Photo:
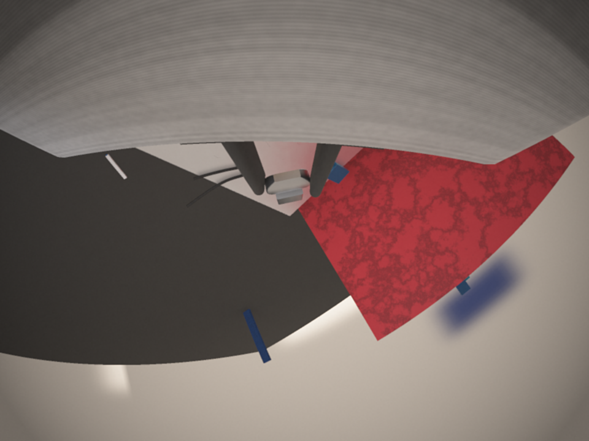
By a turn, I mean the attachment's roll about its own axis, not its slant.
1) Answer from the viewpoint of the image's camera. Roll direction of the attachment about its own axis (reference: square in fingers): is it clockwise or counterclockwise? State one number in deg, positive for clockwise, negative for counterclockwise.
-14

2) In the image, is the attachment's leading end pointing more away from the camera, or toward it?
Away

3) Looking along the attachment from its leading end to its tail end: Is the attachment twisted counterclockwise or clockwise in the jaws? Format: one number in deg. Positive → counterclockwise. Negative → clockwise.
-14

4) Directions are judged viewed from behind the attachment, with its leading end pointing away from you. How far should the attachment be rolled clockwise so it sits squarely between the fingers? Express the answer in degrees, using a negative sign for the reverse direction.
14
